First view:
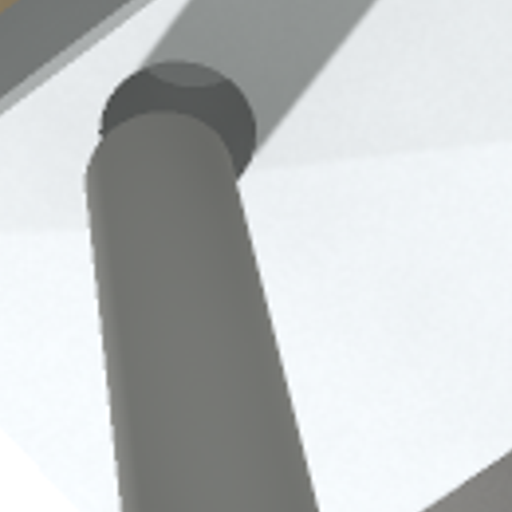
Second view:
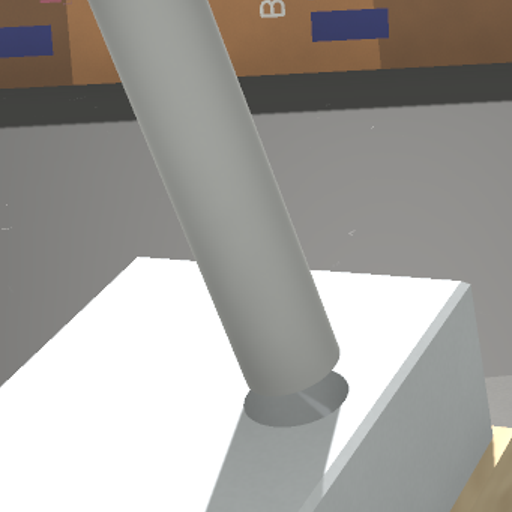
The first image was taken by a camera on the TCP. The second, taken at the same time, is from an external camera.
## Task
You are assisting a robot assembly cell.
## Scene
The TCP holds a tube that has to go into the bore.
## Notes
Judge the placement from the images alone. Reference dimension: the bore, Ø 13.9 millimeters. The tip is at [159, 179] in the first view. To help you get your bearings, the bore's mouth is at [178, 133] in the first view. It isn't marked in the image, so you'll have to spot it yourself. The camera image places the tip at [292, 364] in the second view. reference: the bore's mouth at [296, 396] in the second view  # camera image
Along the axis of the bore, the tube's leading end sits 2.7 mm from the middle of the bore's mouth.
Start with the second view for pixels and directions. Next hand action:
Swing the tube's tail end 9° right, pivoting on its tip. Shift the tube 3 mm toward the camera. Then guide it straight in.
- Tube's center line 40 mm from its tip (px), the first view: [208, 453]
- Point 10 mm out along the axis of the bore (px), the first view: [170, 186]
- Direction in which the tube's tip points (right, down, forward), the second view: [0.30, 0.85, 0.43]
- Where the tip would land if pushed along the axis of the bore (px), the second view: [296, 382]
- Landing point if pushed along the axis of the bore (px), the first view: [161, 165]
